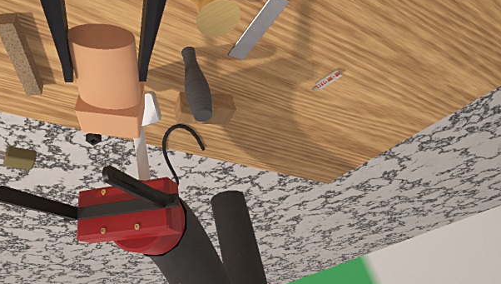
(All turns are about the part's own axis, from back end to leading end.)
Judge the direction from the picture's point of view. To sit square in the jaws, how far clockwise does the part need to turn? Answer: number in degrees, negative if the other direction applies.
-13
